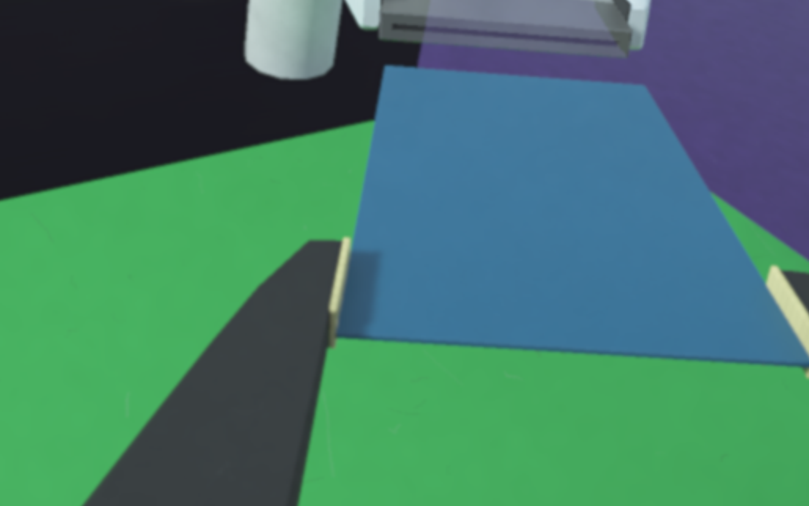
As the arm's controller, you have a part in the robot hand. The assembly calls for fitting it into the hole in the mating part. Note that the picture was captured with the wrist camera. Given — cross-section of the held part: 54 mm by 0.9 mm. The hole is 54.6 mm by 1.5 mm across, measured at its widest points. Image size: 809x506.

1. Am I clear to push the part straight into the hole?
Yes. It's lined up and straight, so guide it straight in.
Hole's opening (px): (505, 35)
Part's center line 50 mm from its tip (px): (541, 194)
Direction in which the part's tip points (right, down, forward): [-0.01, -0.38, 0.92]
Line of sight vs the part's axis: 21°
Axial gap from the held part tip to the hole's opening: 28.0 mm
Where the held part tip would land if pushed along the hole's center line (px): (505, 35)
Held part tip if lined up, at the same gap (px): (515, 77)
